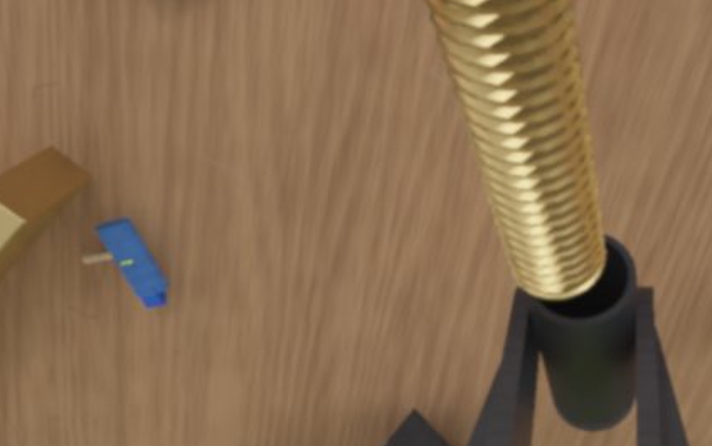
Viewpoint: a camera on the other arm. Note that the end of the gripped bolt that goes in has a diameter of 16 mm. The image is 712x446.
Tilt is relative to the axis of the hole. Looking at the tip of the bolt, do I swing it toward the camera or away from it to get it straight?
Away
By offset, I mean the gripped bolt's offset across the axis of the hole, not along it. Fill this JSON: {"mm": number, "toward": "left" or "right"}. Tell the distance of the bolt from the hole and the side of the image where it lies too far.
{"mm": 3.2, "toward": "left"}
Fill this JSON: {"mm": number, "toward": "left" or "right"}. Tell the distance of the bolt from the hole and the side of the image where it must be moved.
{"mm": 3.2, "toward": "right"}
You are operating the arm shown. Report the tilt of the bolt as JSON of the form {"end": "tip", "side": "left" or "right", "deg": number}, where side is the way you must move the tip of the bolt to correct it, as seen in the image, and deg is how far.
{"end": "tip", "side": "left", "deg": 2}
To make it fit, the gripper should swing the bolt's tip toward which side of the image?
Left
